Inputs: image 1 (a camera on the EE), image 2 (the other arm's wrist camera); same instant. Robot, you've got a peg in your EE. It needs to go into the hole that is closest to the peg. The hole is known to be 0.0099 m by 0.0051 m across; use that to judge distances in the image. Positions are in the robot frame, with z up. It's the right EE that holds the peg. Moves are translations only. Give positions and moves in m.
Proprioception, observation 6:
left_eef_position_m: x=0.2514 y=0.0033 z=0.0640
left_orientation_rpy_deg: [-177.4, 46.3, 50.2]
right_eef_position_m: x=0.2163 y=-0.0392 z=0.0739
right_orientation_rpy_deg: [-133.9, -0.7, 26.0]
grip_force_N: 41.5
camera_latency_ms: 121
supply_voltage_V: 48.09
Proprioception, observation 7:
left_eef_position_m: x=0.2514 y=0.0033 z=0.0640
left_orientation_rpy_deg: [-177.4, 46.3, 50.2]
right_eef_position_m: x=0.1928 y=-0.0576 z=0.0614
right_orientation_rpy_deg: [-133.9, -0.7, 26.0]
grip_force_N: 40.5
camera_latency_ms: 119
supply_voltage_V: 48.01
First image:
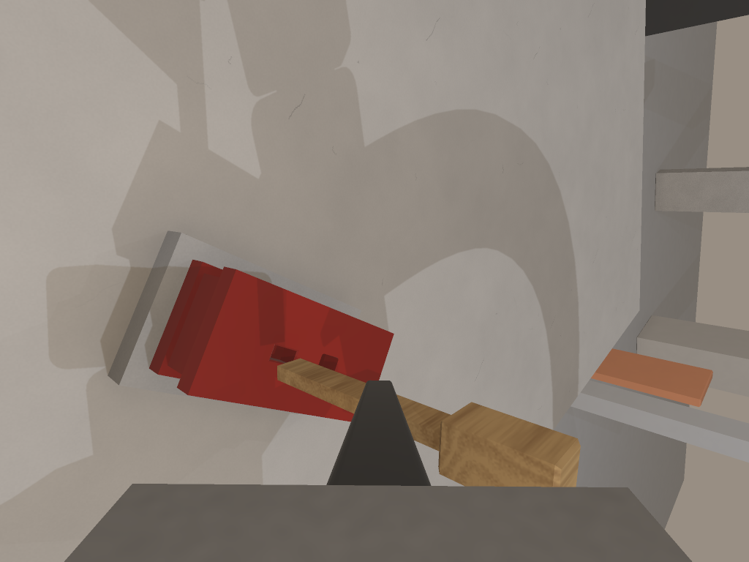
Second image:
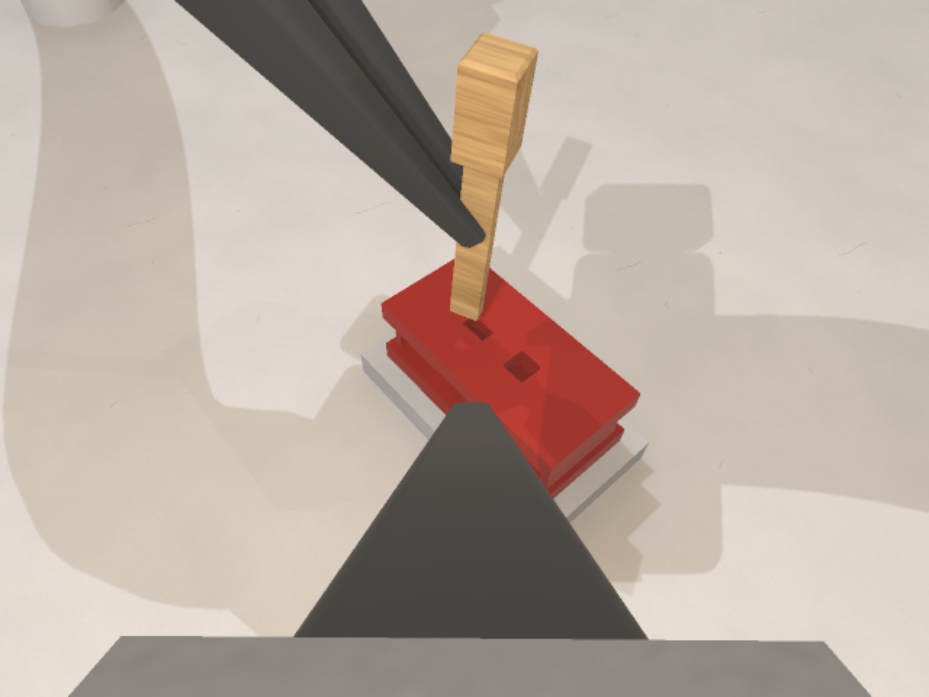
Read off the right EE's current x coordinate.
0.1928
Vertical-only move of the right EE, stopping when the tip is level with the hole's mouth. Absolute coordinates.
x=0.1928 y=-0.0576 z=0.0531
